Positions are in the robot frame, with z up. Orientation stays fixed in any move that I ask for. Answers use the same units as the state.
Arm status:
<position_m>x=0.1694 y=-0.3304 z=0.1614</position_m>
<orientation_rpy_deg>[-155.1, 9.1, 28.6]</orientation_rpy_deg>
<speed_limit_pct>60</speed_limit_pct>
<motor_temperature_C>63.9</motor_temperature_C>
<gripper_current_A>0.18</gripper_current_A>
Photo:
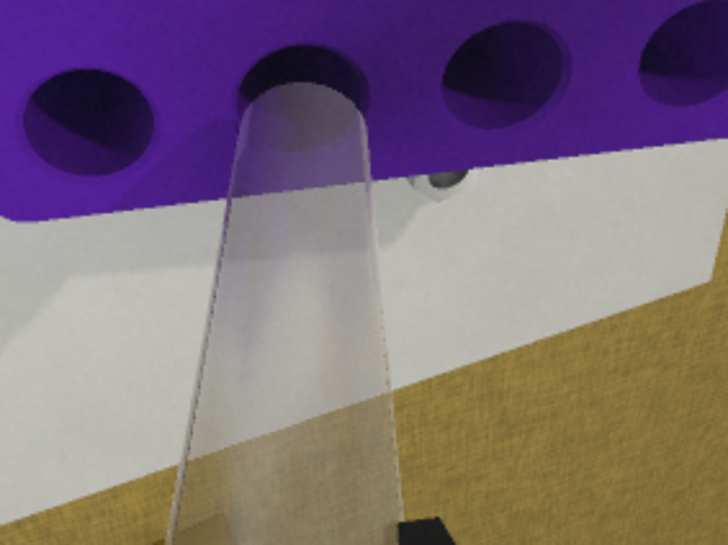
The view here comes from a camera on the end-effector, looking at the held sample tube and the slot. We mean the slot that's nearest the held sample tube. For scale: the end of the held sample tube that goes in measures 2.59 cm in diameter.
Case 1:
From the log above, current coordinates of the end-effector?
x=0.1694 y=-0.3304 z=0.1614

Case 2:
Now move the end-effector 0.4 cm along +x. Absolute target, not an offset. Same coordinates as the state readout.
x=0.1734 y=-0.3304 z=0.1614
